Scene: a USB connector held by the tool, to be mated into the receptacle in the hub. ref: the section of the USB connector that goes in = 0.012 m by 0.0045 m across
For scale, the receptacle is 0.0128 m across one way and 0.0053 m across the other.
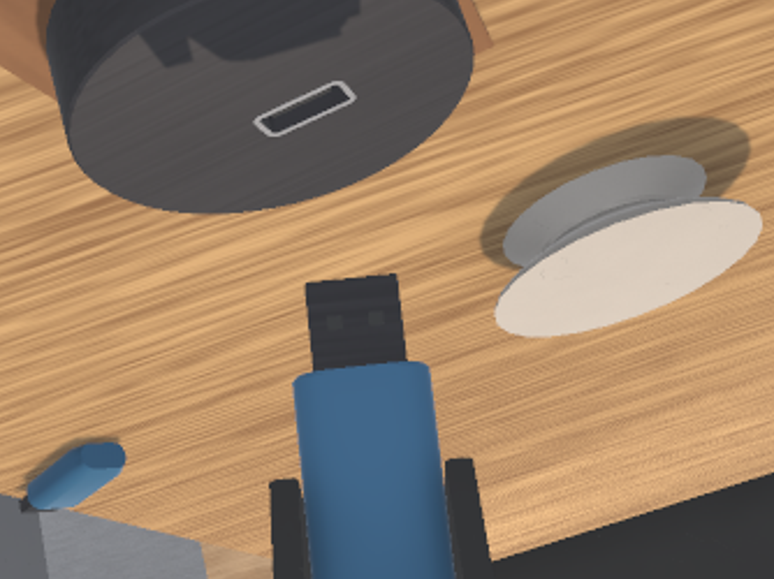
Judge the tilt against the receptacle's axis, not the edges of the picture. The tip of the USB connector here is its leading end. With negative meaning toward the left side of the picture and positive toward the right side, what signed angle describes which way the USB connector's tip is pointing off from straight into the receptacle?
+10°

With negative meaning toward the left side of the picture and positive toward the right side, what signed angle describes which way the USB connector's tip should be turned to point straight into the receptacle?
-10°

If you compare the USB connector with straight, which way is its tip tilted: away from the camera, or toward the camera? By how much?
Toward the camera, 6 degrees

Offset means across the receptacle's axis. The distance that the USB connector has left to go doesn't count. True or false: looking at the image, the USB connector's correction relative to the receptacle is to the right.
True

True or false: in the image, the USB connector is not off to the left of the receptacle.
False

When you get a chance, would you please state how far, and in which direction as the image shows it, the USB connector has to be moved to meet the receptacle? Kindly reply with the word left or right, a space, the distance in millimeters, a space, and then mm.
right 0.9 mm

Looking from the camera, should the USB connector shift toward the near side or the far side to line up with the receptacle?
Far side

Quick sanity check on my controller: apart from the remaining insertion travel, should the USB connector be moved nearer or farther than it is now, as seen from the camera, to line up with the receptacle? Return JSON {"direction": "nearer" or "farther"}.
{"direction": "farther"}

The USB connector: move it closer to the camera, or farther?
Farther
